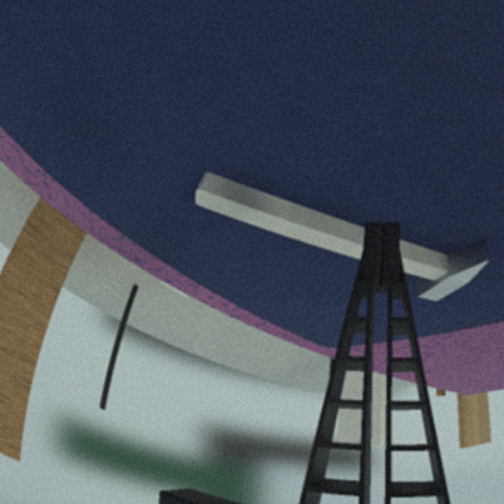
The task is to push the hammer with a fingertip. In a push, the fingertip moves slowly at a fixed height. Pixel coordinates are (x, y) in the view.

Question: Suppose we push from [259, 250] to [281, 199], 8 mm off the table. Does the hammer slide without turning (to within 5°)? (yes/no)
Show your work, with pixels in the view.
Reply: In the view, it goes mostly up.
The center of mass is at [434, 270].
The push's line passes left of the center of mass.
Pushing up, left of the center of mass, turns it clockwise.
Answer: no
